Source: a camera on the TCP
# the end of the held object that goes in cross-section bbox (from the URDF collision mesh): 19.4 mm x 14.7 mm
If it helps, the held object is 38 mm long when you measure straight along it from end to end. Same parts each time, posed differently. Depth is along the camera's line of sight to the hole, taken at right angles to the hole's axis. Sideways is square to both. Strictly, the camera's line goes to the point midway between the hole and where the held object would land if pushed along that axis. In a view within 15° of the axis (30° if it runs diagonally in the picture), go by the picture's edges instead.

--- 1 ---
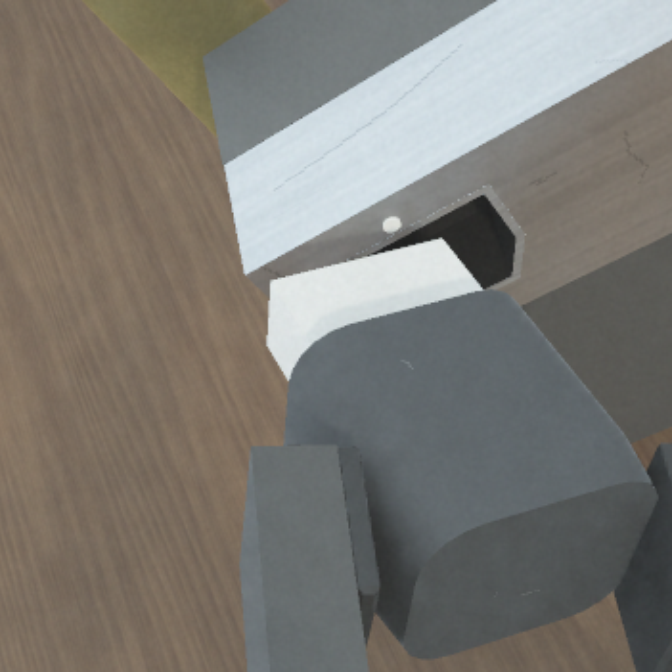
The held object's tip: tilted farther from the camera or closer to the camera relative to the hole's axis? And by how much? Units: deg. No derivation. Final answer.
5° farther
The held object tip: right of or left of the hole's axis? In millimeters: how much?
9.8 mm left
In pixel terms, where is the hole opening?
(431, 270)
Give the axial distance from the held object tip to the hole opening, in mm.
10.6

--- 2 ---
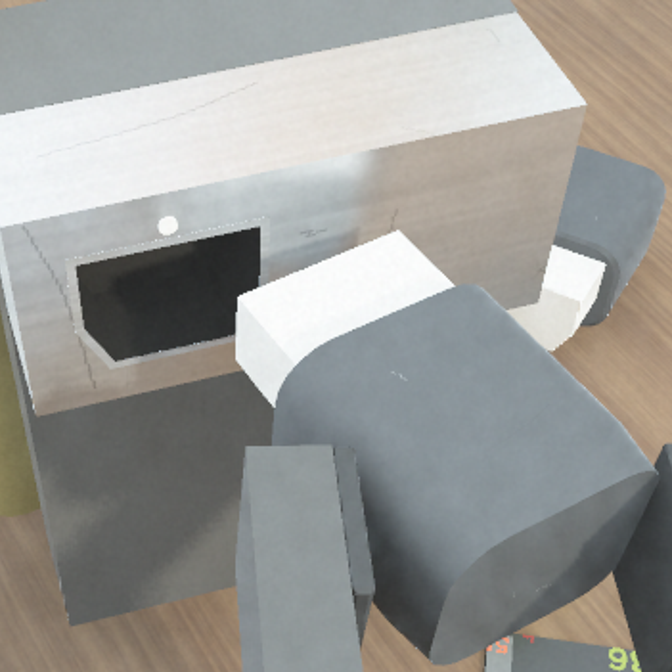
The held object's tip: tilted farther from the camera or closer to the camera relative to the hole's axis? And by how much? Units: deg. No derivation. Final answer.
5° closer
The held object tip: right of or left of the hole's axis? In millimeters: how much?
13.2 mm right
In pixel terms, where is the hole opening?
(171, 299)
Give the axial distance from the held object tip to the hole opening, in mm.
7.6

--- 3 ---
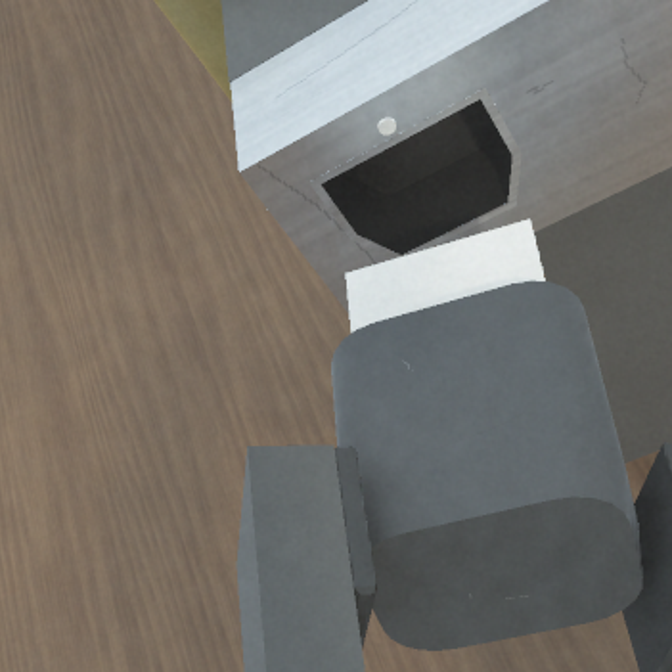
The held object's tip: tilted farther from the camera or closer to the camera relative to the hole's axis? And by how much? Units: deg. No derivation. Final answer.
2° farther
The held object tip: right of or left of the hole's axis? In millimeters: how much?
0.0 mm
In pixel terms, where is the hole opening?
(426, 187)
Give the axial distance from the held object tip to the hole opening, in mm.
18.6

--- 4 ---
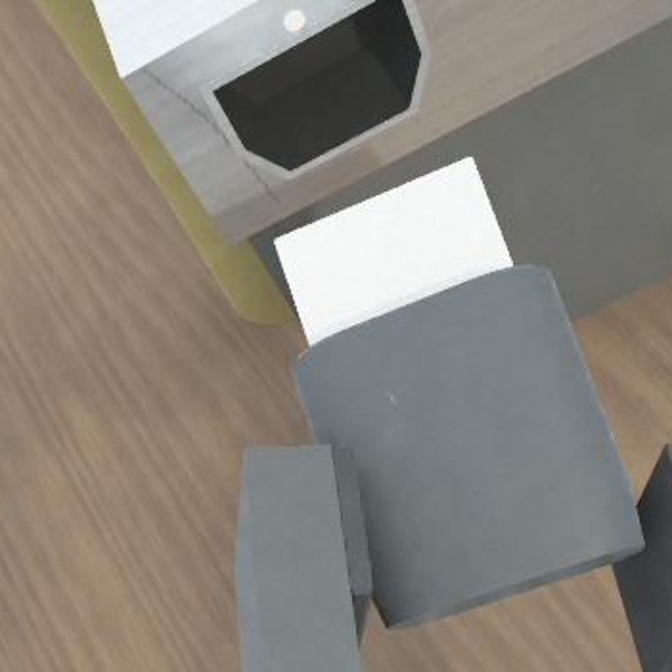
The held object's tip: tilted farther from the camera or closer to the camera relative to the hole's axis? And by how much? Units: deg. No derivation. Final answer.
20° closer
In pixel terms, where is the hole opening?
(327, 92)
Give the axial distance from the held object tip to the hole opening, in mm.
15.4

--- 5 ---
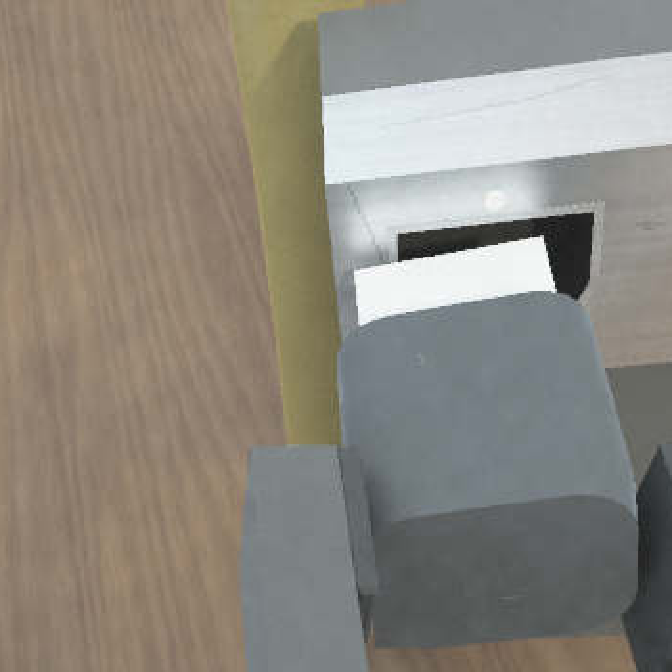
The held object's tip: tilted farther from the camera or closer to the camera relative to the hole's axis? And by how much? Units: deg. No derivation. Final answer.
2° closer
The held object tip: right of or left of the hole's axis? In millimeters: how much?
4.6 mm left
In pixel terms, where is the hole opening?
(493, 281)
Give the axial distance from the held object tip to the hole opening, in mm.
1.2

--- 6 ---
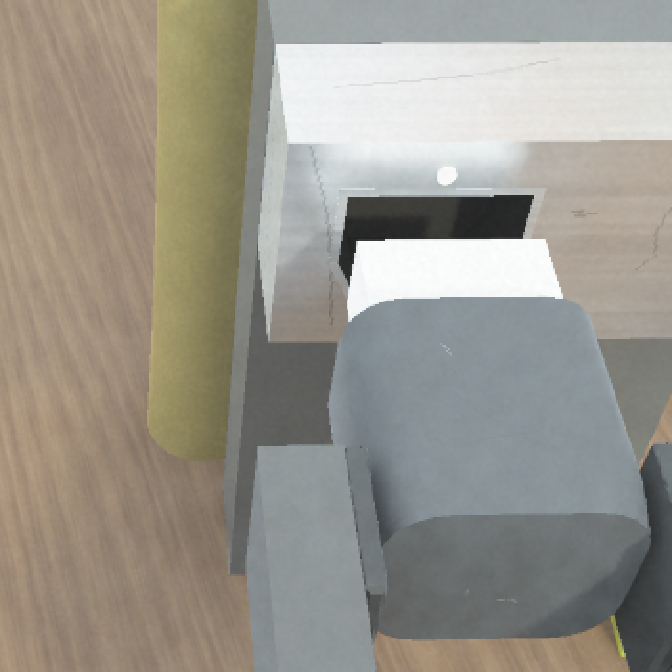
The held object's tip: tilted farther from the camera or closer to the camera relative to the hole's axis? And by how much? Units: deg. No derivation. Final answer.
0°
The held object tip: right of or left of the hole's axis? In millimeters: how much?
0.0 mm
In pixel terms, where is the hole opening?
(429, 251)
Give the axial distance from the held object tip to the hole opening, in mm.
6.6

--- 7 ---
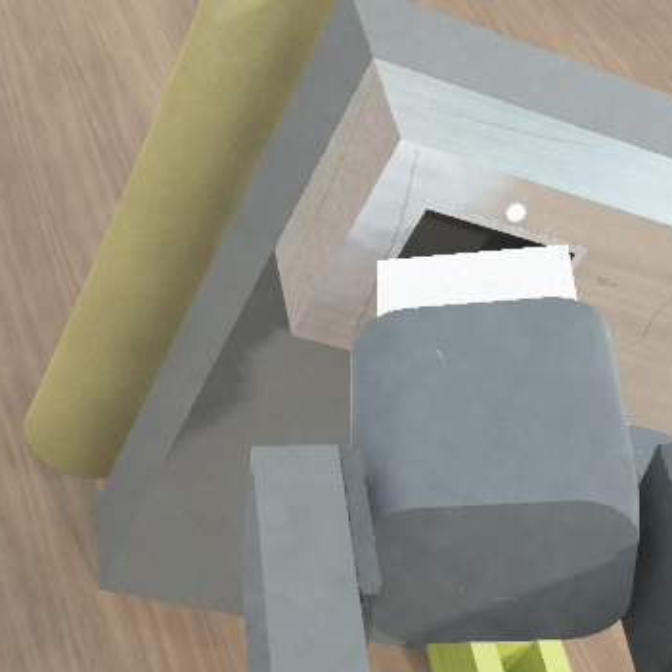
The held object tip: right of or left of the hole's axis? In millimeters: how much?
0.6 mm left
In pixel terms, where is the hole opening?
(468, 282)
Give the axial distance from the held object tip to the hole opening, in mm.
11.9
